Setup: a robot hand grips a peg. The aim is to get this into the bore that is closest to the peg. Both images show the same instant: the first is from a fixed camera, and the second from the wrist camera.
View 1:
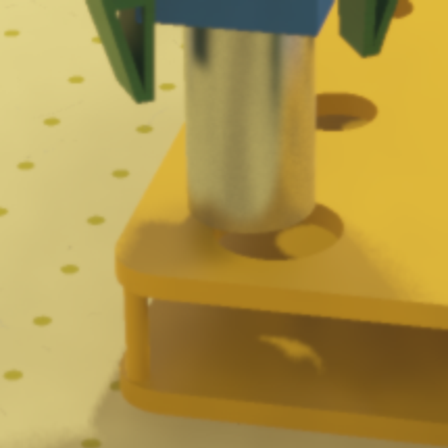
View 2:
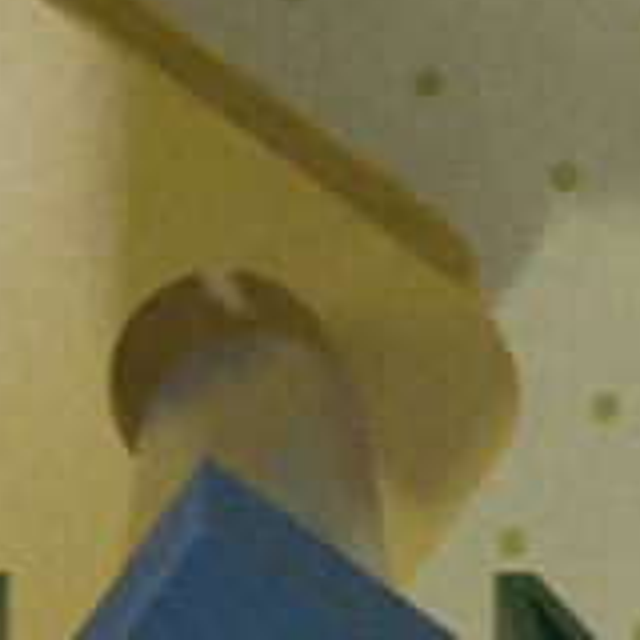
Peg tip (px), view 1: (251, 202)
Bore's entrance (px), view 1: (278, 228)
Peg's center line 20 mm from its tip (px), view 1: (250, 115)
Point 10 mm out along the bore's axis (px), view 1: (277, 185)
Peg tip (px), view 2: (255, 449)
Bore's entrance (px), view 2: (223, 384)
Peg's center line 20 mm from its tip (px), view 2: (255, 556)
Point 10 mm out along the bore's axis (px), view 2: (221, 429)
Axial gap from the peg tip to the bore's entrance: 4 mm
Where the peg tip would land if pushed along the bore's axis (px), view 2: (255, 428)
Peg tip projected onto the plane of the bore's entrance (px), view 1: (251, 221)
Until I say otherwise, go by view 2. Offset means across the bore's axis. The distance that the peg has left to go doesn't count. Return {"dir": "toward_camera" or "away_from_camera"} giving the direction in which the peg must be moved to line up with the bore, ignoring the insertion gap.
{"dir": "toward_camera"}
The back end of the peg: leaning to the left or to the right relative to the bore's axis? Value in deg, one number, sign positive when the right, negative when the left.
0
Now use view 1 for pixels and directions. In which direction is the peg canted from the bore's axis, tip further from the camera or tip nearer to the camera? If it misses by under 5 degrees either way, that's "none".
none
